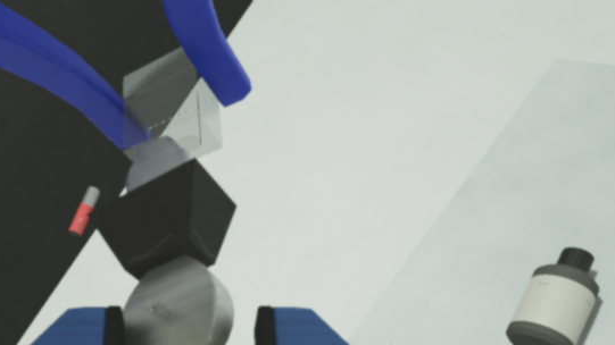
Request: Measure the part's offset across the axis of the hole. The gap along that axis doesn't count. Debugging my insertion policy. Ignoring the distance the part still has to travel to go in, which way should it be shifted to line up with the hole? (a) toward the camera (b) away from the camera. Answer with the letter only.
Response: b
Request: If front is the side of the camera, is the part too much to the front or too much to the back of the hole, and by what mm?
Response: Too much to the front, 17 mm.
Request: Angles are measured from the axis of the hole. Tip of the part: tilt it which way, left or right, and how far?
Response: 4° to the right
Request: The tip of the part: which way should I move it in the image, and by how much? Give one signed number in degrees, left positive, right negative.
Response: -4°
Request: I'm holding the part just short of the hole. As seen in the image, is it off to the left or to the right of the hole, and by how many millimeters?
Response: To the left, 3 mm
